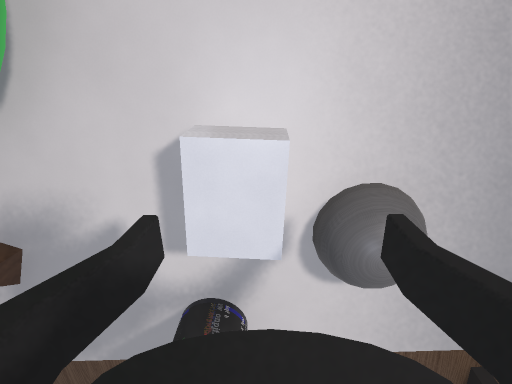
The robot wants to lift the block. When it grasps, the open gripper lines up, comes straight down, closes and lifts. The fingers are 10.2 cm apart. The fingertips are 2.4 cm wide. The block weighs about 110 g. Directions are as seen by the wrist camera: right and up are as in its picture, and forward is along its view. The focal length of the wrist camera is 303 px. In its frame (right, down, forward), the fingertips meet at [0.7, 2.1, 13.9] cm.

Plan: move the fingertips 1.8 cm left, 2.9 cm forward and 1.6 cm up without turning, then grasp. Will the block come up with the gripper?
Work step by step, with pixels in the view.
Open fingertips: [145, 200] and [327, 199]
Their height above the table: 2.7 cm
Way in: clear.
The fingers overlap it by 0.6 cm from their tips.
Width at the pads: 5.5 cm
Once gripped, the pads press on it head-on.
Weight: about 110 g
Center of mass: [237, 191], 0.1 cm horizontally from the middle of where it's gripped
The pads can hold that.
Answer: Yes
